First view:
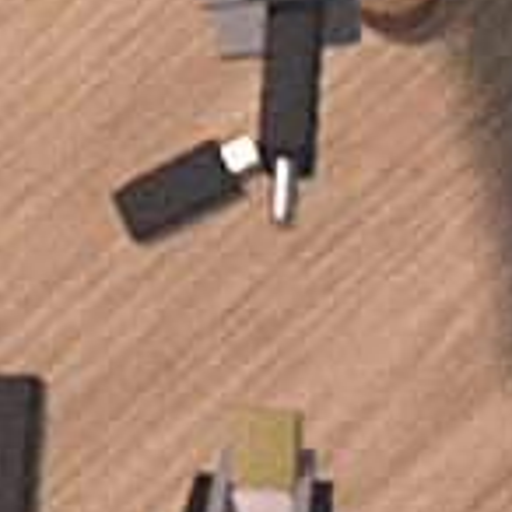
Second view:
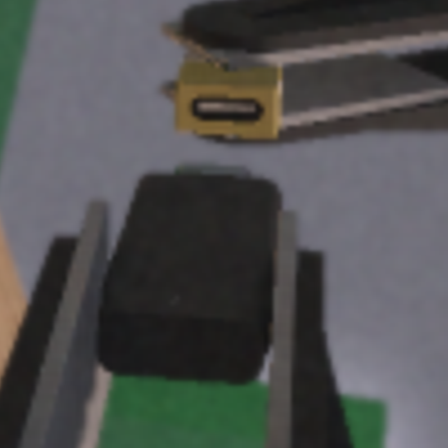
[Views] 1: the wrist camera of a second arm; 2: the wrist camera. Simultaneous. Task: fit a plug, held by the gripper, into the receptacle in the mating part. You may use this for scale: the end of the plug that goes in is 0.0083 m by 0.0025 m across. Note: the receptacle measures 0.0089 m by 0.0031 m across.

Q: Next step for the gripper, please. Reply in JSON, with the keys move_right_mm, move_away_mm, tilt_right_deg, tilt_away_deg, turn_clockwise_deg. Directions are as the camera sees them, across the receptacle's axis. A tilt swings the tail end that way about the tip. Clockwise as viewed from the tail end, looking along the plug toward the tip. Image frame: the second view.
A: {"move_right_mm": 0.0, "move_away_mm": 0.0, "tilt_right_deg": 0, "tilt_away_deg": 0, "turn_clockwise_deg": 0}
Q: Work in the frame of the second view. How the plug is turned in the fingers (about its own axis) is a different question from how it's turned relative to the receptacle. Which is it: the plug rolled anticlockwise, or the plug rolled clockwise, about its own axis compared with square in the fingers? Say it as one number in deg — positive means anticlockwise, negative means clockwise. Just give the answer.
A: 0
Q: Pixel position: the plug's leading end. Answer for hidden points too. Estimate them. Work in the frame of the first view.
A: x=283, y=225
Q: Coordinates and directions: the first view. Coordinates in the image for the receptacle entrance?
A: x=271, y=409
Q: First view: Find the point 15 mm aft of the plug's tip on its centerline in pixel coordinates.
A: x=291, y=98
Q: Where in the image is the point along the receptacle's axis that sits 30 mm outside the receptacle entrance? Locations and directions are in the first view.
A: x=288, y=144
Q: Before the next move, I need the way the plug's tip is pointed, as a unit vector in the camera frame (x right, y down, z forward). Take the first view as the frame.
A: [-0.07, 0.98, -0.20]
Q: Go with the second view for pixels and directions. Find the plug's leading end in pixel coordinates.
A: x=213, y=174
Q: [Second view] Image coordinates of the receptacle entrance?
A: x=226, y=109
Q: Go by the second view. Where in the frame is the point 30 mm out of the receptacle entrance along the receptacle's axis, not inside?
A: x=206, y=211
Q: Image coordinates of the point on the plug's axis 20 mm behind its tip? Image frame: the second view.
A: x=197, y=258
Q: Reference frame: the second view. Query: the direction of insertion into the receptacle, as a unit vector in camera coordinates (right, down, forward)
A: [0.13, -0.22, 0.97]
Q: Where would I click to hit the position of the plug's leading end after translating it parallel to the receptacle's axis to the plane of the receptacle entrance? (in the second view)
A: x=226, y=109
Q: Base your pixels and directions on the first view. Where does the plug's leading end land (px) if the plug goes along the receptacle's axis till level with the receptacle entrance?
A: x=271, y=409
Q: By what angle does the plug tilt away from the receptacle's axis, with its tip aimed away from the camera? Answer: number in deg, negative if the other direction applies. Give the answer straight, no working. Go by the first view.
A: 0
